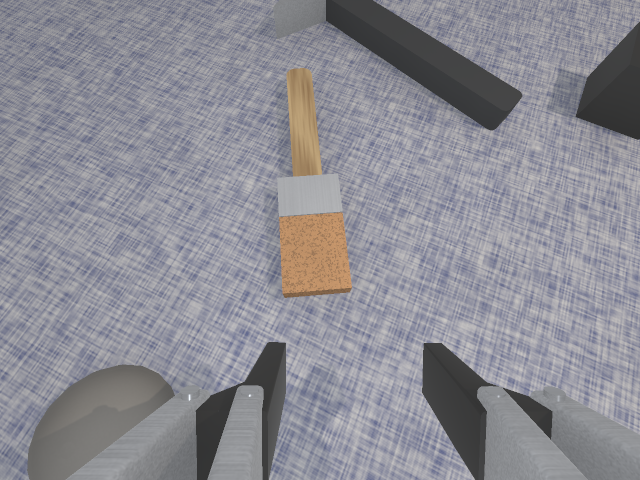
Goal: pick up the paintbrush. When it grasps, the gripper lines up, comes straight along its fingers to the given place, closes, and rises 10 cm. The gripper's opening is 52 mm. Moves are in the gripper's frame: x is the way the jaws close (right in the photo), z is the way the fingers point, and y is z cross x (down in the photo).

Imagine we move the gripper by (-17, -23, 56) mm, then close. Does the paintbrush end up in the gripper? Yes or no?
Yes
